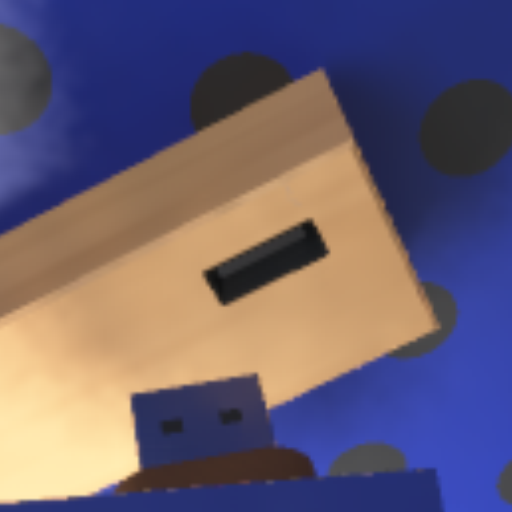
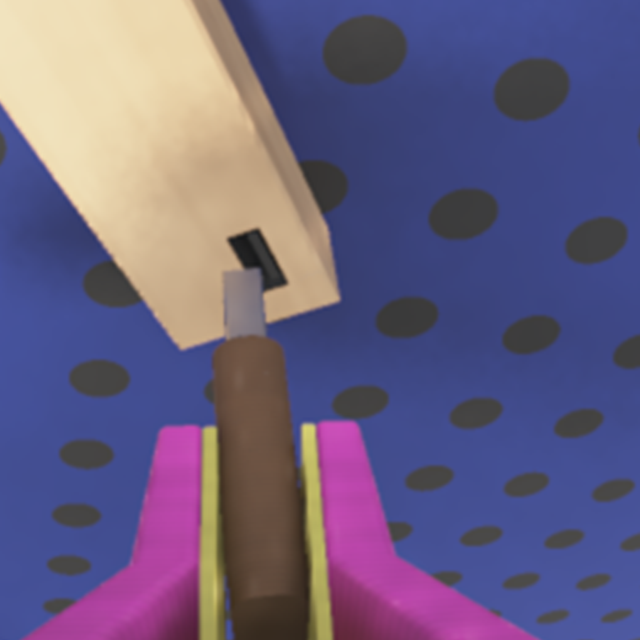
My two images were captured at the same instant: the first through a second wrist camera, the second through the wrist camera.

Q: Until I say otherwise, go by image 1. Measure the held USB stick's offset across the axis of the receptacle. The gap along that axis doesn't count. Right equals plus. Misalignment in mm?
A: -9.8 mm
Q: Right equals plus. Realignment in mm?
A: 9.8 mm
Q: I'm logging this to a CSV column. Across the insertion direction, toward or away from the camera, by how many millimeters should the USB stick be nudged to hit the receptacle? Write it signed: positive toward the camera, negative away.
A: 2.0
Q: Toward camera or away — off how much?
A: 2.0 mm away from the camera.
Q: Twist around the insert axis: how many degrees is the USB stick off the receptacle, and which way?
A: 20.5°, clockwise
